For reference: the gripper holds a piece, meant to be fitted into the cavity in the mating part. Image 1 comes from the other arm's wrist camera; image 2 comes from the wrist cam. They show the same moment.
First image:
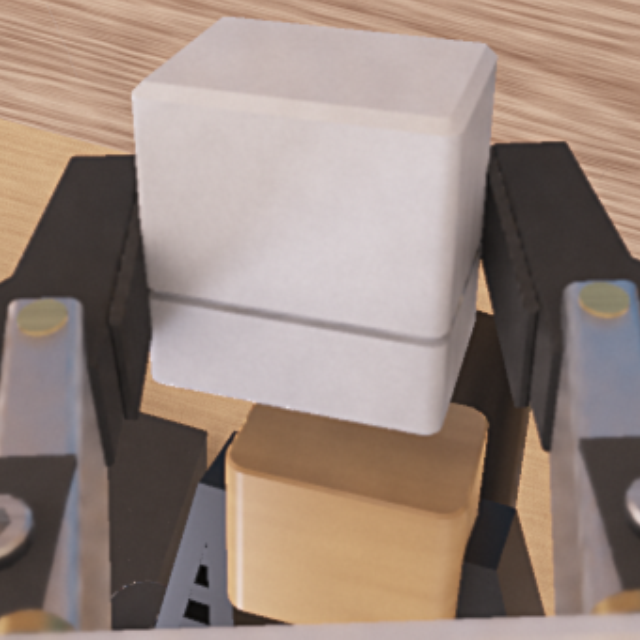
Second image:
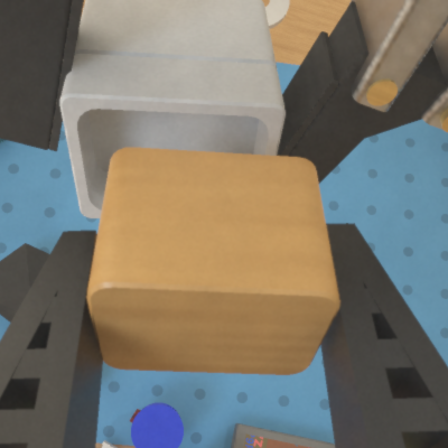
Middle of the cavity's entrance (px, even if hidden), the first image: (320, 347)
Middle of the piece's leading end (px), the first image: (360, 435)
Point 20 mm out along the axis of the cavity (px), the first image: (318, 478)
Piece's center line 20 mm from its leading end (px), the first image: (353, 556)
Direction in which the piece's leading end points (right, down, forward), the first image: [0.03, -0.88, -0.47]
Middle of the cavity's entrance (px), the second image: (173, 168)
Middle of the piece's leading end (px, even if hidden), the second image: (210, 204)
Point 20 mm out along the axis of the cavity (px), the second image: (171, 260)
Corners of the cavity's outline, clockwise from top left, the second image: (73, 107), (272, 117), (252, 217), (91, 211)
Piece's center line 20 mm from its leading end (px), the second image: (210, 314)
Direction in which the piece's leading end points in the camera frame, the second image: [0.00, -0.82, 0.57]
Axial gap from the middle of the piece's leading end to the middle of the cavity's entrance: 10 mm
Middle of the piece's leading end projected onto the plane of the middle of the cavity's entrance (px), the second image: (208, 160)
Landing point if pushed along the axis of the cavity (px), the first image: (362, 365)

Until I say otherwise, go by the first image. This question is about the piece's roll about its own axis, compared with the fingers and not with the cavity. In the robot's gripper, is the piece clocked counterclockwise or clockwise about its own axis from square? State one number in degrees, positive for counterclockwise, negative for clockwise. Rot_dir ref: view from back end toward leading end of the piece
-5

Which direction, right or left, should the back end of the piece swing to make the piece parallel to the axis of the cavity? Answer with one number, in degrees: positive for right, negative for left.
1

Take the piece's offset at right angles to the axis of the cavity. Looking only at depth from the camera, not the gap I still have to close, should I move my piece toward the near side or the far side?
Toward the far side.

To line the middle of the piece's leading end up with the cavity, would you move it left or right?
Left

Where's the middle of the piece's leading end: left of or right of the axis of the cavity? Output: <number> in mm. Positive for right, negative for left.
5

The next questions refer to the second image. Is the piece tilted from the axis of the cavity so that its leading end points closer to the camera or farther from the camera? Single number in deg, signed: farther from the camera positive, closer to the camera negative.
-1

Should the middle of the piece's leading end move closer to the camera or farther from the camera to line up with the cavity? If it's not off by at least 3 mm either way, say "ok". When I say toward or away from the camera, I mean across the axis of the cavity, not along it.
ok

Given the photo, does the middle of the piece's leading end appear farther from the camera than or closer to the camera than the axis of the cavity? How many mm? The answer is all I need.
Closer, 2 mm
